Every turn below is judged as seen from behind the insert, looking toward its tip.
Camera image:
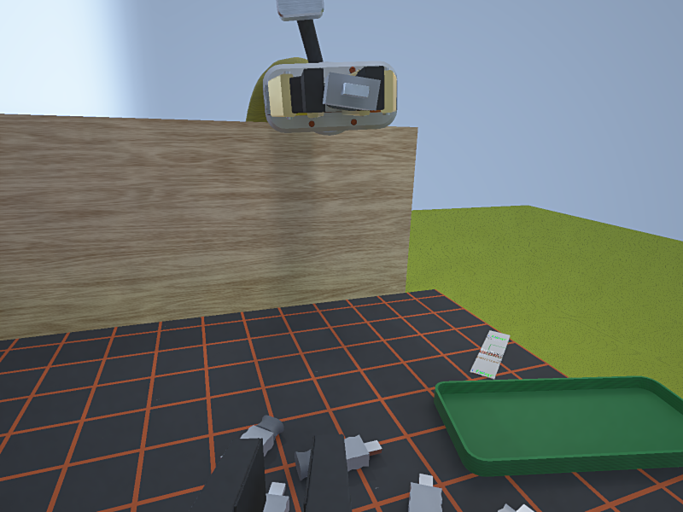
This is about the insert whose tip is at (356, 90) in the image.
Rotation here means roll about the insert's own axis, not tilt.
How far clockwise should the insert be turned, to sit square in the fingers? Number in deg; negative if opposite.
10.3

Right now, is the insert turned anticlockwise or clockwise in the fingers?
anticlockwise
